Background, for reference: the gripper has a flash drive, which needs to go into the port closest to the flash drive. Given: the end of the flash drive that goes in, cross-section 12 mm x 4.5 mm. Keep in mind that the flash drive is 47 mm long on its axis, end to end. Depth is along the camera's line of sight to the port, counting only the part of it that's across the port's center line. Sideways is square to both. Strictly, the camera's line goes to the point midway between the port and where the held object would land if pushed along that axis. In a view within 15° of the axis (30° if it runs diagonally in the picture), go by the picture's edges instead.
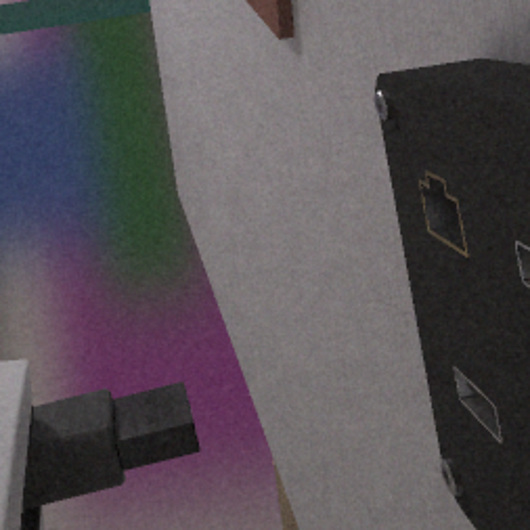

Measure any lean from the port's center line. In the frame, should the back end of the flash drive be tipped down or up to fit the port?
up
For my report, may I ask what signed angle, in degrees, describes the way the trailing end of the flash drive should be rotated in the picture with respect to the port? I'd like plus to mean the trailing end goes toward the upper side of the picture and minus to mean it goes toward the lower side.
+5°
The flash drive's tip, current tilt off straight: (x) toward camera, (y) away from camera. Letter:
x
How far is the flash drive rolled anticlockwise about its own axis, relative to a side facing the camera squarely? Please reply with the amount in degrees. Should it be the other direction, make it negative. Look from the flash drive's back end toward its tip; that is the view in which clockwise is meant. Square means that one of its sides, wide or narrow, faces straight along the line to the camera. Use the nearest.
-29
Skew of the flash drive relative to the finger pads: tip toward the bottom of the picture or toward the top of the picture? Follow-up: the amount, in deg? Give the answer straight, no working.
9 degrees up
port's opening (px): x=476, y=402
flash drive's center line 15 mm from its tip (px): x=98, y=438
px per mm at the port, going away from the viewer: 2.3
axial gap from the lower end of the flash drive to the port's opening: 43.0 mm
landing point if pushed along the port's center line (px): x=466, y=373
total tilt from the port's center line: 6 degrees
